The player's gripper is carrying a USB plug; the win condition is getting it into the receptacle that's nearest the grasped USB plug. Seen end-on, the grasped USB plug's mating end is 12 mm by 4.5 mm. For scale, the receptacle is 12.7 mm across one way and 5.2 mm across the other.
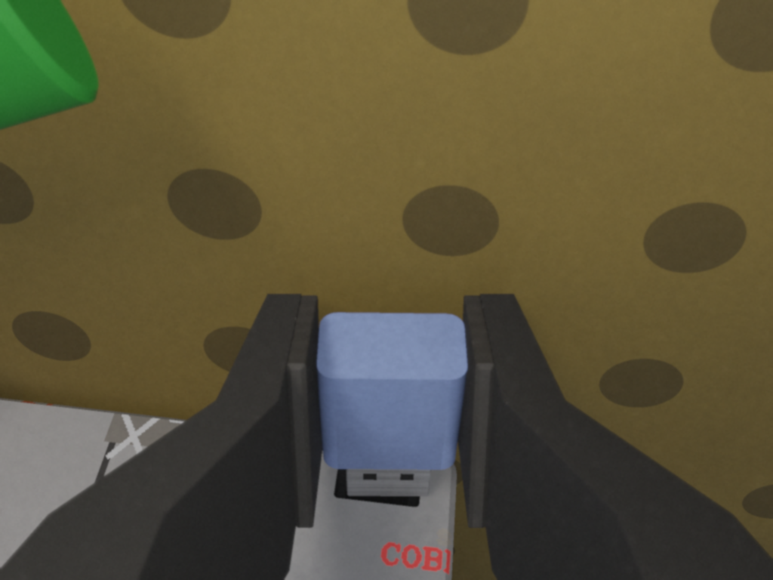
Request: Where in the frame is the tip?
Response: [387, 483]
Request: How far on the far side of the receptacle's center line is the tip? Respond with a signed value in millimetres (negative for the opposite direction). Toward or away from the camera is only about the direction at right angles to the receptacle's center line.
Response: 1
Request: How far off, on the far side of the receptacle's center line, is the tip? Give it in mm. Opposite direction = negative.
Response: 1
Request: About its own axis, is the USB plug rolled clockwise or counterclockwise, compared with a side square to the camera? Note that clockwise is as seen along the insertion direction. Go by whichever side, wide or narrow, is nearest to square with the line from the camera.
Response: counterclockwise
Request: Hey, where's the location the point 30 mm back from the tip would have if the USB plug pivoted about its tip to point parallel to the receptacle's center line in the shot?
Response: [403, 361]
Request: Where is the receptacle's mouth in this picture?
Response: [378, 486]
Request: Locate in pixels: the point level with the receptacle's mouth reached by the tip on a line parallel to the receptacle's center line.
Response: [387, 484]
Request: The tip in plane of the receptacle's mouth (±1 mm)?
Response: yes
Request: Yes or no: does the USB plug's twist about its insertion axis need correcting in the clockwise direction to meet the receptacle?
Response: Yes
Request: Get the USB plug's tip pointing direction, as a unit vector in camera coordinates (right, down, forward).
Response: [-0.02, 0.68, 0.73]
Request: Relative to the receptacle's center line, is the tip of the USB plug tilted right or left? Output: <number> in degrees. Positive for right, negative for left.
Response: 3
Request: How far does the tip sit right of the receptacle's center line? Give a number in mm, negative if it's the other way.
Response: 1
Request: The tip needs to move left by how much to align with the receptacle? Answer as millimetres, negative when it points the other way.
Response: 1
